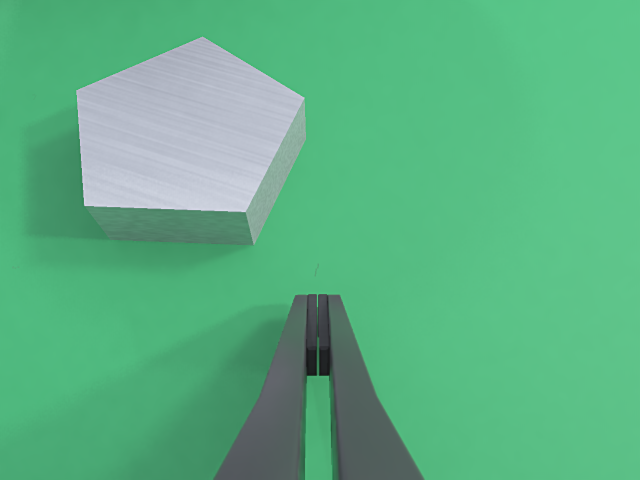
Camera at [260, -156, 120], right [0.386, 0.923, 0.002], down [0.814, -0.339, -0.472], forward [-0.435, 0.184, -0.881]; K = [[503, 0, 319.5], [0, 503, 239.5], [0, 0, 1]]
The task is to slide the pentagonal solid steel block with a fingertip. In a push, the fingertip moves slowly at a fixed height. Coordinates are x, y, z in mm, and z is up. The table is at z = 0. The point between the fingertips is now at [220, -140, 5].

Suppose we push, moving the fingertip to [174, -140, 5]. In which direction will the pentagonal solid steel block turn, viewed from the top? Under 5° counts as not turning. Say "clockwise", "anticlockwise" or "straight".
anticlockwise

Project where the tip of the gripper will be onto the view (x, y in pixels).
[256, 163]

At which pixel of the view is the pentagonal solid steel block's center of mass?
[191, 143]
